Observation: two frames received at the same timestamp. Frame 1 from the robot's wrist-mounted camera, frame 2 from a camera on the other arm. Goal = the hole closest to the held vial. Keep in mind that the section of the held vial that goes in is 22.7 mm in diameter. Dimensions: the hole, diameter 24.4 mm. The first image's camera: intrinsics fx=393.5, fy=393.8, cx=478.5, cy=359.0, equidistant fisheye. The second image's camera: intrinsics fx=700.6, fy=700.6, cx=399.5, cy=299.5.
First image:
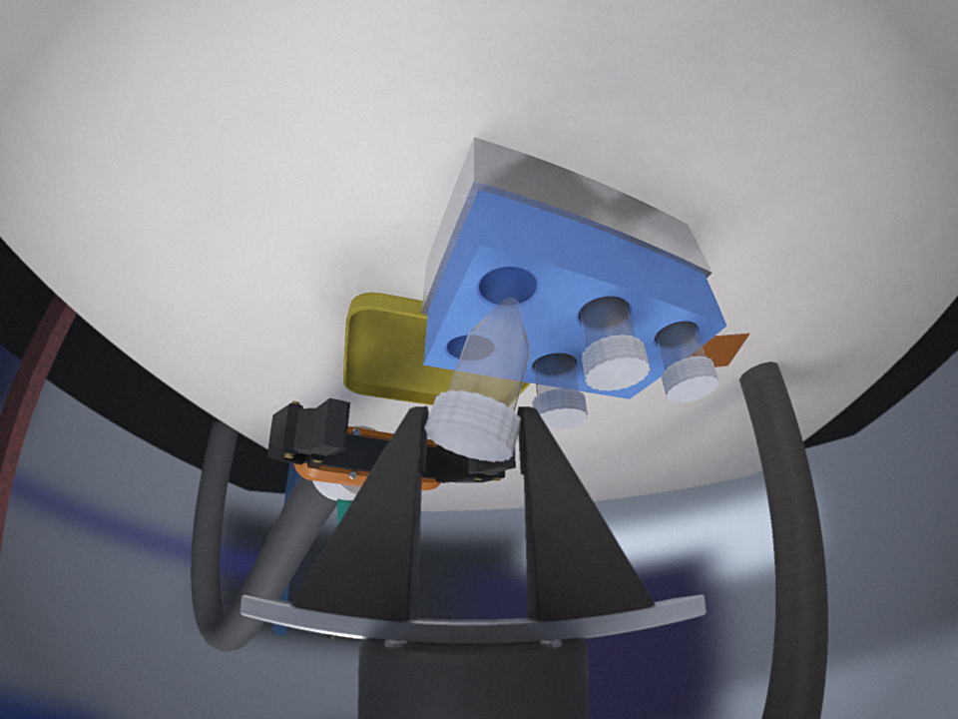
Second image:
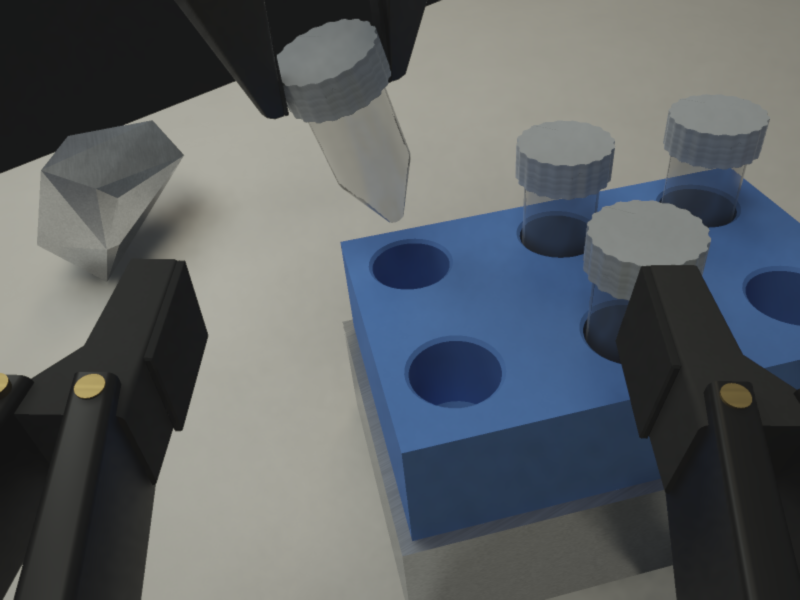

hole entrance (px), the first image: (508, 289)
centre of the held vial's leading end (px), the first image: (511, 302)
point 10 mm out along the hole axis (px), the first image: (509, 307)
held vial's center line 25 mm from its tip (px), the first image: (495, 356)
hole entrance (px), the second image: (410, 262)
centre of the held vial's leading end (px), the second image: (394, 216)
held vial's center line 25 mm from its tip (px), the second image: (367, 153)
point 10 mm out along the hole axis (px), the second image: (408, 236)
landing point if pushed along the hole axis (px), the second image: (398, 251)
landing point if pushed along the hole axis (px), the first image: (509, 276)
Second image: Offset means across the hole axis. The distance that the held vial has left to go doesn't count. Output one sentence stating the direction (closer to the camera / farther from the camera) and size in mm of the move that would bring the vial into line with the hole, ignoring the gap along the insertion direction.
Move it 7 mm closer to the camera.
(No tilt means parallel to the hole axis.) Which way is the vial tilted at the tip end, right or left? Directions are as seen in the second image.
Right
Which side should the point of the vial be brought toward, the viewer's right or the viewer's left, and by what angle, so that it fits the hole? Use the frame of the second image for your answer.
The viewer's left, 14°
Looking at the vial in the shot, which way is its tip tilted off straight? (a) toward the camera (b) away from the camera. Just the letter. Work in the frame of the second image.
b
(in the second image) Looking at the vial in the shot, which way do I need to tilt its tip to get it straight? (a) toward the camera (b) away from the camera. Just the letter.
a
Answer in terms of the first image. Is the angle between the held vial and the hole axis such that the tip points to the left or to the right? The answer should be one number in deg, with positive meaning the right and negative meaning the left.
16
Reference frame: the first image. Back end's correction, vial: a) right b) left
a
